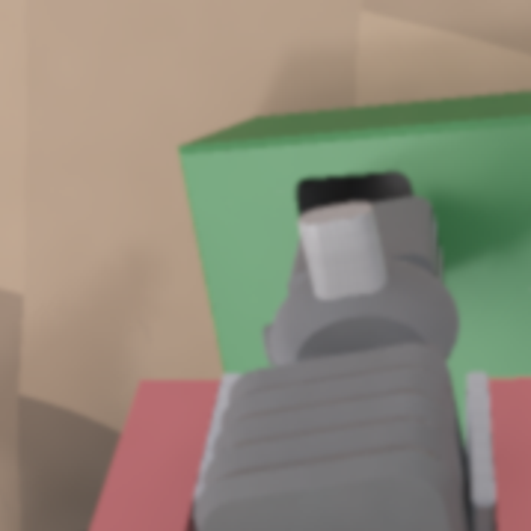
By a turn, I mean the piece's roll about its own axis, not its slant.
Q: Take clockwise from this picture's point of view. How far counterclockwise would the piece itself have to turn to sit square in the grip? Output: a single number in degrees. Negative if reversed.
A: -10
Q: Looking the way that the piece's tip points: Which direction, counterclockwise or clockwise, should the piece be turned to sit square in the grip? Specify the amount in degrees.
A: clockwise, 10 deg
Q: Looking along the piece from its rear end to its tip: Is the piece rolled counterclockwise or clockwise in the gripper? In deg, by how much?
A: counterclockwise, 10 deg
